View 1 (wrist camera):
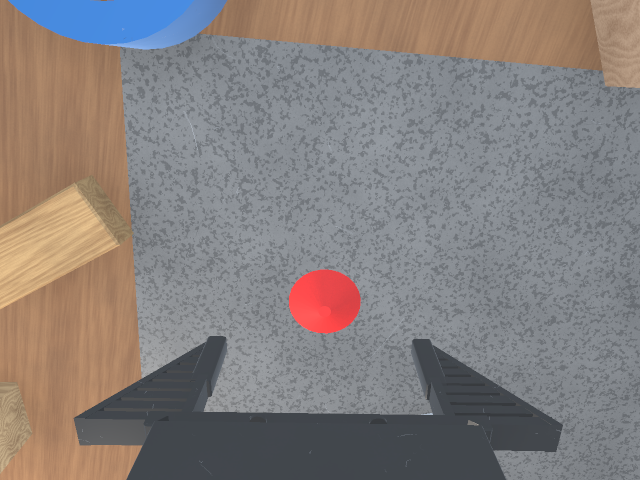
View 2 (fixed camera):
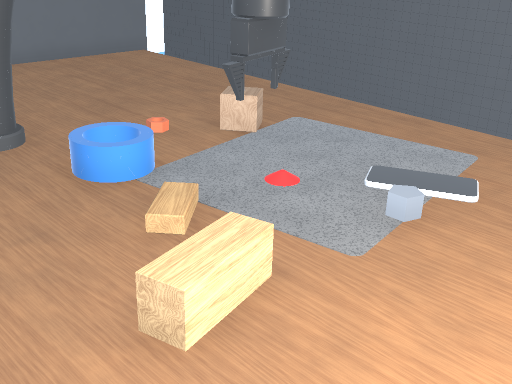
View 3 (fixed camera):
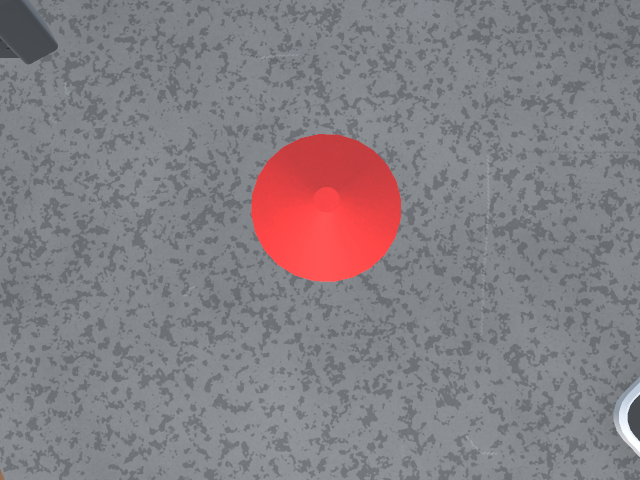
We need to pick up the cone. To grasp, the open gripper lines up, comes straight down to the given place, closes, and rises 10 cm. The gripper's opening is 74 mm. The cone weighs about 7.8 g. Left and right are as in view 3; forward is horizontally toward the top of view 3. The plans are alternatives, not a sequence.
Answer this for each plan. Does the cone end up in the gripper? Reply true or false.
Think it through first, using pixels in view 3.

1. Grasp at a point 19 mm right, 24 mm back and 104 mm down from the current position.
Open fingertips: (211, 234) and (417, 119)
Their height above the table: 5 mm
Way in: clear.
The fingers overlap it by 5 mm from their tips.
They meet a corner or a slope.
That's too steep for friction to hold.
Answer: false

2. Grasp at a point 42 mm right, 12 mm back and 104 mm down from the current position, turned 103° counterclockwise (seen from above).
Open fingertips: (306, 54) and (469, 221)
Their height above the table: 6 mm
Way in: clear.
Between the pads: nothing. They close 11 mm to the side of it.
Answer: false
